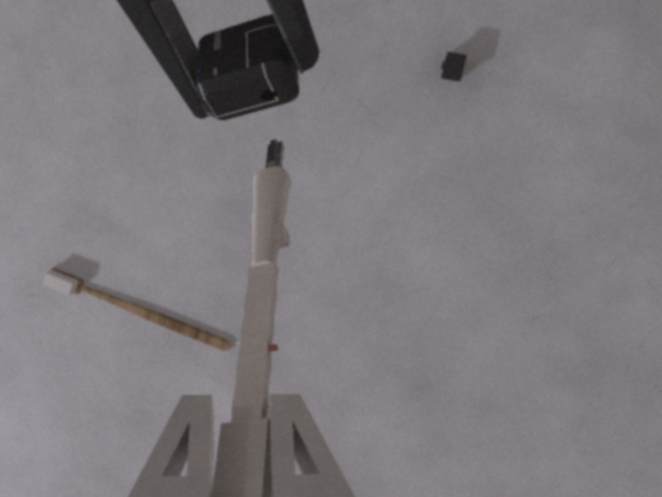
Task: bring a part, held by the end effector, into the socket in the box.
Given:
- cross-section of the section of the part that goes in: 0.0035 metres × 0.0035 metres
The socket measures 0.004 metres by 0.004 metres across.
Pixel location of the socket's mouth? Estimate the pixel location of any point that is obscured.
(268, 95)
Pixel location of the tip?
(276, 144)
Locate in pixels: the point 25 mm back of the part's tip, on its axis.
(268, 222)
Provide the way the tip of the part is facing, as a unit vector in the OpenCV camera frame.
[0.08, -0.72, 0.69]
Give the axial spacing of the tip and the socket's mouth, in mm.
15
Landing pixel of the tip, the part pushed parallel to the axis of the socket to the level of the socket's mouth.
(274, 98)
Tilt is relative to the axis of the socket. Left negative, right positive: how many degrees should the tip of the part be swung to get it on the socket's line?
-5°
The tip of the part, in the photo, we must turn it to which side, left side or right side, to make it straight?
left
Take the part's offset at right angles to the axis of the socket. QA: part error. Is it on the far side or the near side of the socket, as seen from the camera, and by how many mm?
Far side, 1 mm
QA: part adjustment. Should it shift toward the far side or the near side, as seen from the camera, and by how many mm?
Near side, 1 mm
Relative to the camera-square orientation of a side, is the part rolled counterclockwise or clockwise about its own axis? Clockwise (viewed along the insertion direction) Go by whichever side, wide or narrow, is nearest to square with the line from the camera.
counterclockwise
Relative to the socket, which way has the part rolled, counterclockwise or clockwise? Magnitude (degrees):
Can't tell exactly from this view: somewhere between 2 degrees clockwise and 30 degrees counterclockwise. I'd look again from closer, or from another side.
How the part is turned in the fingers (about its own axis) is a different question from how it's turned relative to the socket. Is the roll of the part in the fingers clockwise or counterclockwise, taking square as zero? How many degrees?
Unclear from this view: probably between 15 degrees counterclockwise and 47 degrees counterclockwise. I'd look again from closer, or from another side.
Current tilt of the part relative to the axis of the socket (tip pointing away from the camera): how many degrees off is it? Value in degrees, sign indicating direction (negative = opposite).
+10
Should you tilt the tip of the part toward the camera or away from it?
toward
